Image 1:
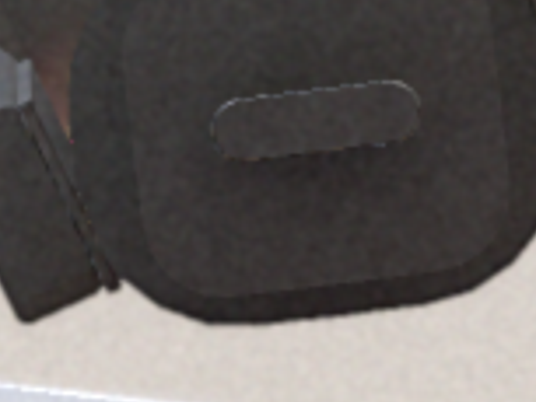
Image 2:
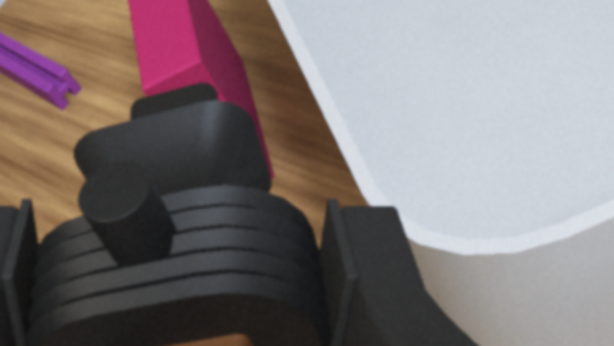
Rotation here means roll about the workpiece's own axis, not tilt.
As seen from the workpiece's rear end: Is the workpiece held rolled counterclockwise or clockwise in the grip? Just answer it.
counterclockwise
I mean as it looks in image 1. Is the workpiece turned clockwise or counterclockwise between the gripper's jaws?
clockwise
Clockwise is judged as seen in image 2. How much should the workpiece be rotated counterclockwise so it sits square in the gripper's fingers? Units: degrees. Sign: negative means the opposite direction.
-17
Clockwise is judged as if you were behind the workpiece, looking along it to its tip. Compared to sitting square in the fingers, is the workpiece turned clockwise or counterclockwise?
counterclockwise
